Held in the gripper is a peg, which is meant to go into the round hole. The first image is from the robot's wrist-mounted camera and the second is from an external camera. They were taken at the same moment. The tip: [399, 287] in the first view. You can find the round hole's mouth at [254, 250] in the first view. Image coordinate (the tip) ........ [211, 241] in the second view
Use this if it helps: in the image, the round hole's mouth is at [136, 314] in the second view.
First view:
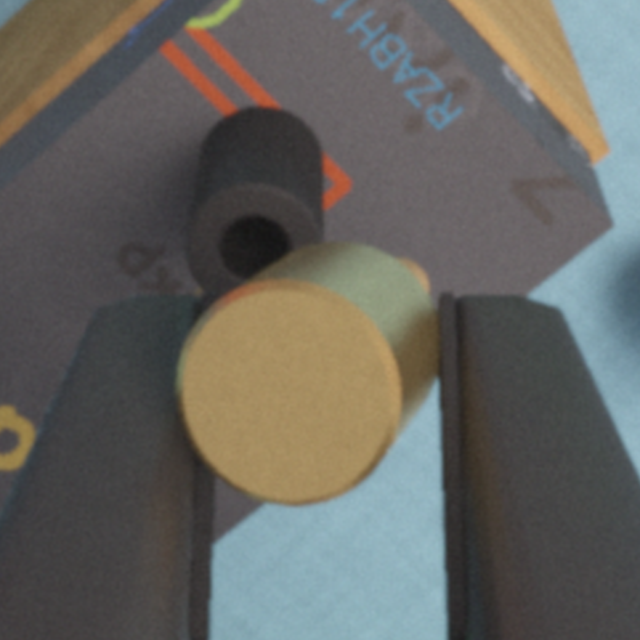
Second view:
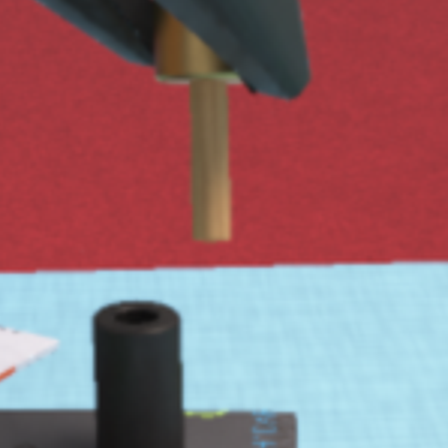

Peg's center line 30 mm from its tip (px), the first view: [298, 383]
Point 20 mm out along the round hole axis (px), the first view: [242, 372]
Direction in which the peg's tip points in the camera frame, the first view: [0.22, -0.09, 0.97]
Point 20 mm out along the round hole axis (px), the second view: [130, 155]
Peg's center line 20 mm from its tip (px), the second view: [208, 68]
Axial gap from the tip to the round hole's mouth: 11 mm
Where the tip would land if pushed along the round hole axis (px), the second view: [213, 332]
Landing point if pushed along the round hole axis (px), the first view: [394, 224]
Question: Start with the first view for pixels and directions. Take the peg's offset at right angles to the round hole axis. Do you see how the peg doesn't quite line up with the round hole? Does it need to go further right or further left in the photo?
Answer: It needs to go further left.
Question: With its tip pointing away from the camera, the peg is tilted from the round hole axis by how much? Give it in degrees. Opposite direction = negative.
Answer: 15
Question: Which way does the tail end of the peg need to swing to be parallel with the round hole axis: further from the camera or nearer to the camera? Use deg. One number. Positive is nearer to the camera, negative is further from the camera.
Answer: -15
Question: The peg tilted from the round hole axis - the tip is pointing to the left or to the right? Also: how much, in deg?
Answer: Right, 13°
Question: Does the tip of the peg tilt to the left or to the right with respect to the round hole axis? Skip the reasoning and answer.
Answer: Right
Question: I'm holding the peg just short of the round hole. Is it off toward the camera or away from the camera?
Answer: It's off toward the camera.
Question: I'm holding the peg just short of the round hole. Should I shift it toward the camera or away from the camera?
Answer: I should shift it away from the camera.
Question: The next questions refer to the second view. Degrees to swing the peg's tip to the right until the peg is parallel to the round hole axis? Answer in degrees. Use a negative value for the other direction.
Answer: 1
